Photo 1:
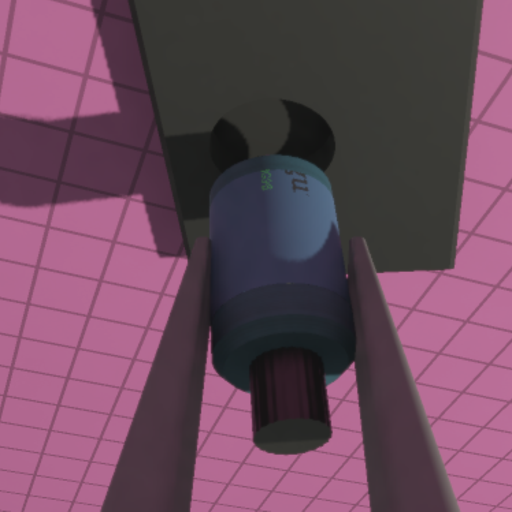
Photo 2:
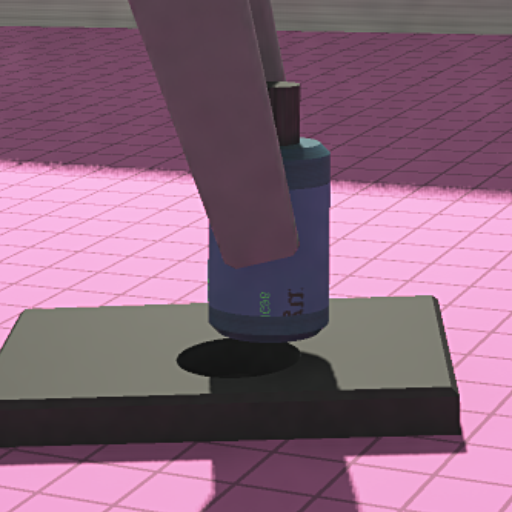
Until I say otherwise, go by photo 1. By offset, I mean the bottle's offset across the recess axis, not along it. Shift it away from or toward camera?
Toward
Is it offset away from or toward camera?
Away
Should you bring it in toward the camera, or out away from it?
In toward the camera
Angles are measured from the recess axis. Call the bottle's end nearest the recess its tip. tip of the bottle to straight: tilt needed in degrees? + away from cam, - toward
+3°
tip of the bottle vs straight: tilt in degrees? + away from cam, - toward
-3°
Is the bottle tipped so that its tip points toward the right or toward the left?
Its tip points toward the left.
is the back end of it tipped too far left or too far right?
right
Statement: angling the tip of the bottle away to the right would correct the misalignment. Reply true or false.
true
